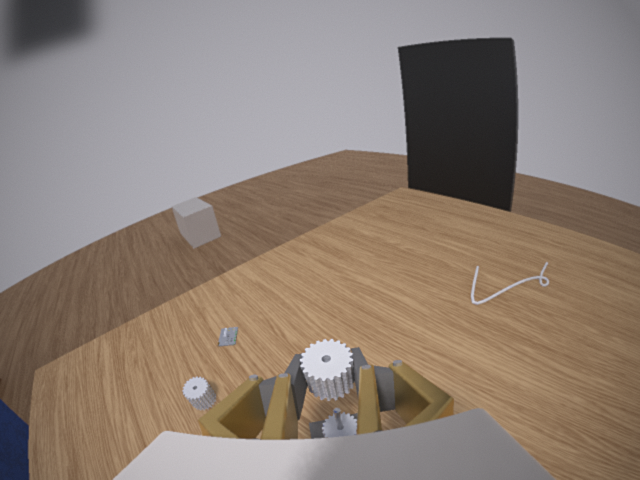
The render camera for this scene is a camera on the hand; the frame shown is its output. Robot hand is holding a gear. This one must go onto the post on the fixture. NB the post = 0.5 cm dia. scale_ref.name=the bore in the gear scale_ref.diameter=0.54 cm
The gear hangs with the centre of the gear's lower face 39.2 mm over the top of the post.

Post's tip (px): [336, 409]
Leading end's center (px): [330, 380]
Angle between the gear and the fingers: 58°
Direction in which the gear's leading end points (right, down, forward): [0.14, 0.87, 0.47]
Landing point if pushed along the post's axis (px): [336, 408]
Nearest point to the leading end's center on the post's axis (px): [330, 381]
